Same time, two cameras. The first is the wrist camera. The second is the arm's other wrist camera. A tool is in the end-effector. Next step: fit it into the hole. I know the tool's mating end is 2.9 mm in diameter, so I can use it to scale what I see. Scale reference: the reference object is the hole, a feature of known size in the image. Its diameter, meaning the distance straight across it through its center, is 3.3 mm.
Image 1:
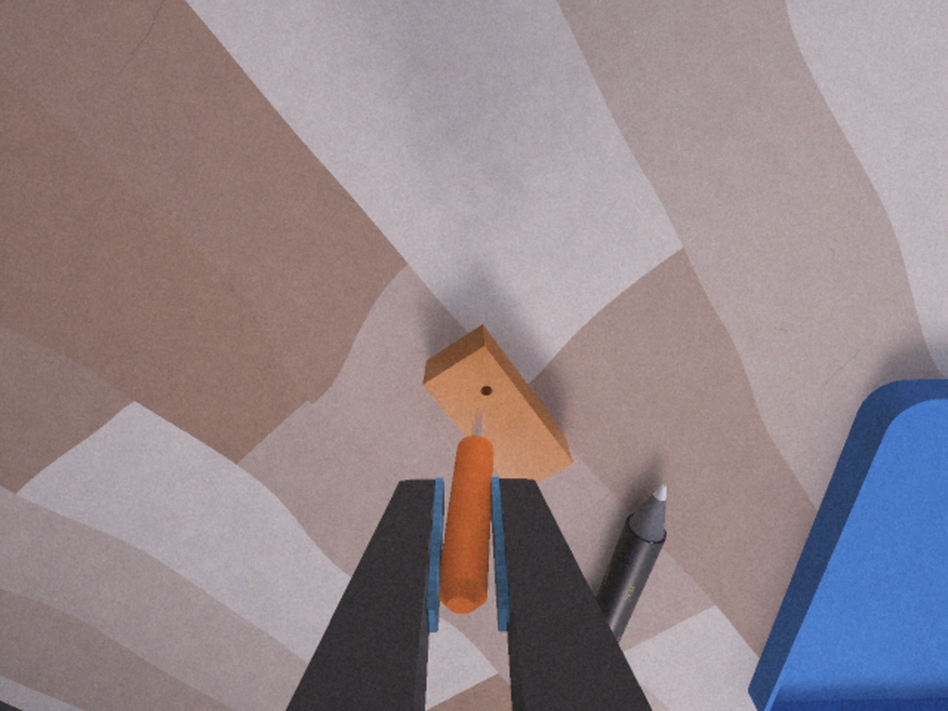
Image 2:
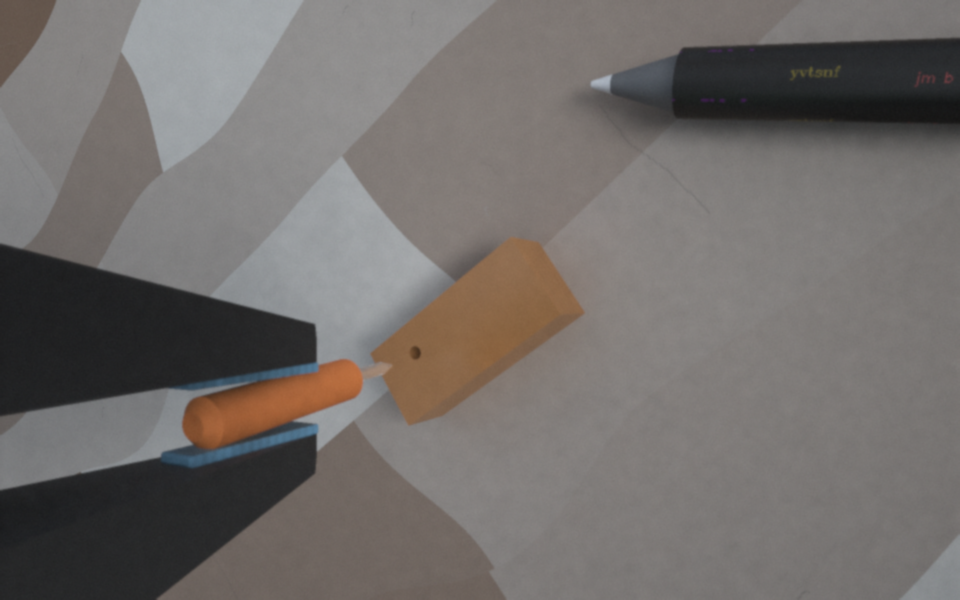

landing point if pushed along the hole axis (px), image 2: [413, 361]
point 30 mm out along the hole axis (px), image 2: [329, 363]
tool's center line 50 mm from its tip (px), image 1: [463, 576]
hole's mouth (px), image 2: [415, 352]
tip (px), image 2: [391, 365]
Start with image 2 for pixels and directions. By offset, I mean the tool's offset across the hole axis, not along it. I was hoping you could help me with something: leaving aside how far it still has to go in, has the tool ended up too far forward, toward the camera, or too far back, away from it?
back
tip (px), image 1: [479, 406]
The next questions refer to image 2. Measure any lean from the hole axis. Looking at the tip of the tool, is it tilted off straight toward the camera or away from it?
Away
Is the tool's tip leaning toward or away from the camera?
It's leaning away from the camera.
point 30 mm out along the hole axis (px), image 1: [491, 458]
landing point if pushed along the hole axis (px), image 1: [478, 389]
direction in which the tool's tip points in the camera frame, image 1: [0.07, -0.50, 0.86]
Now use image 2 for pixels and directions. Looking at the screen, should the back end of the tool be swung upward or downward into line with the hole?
upward
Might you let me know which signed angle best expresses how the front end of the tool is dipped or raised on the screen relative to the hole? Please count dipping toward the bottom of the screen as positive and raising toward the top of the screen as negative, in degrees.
-5°
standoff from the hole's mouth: 8.7 mm
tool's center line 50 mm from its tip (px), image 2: [220, 418]
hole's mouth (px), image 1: [486, 390]
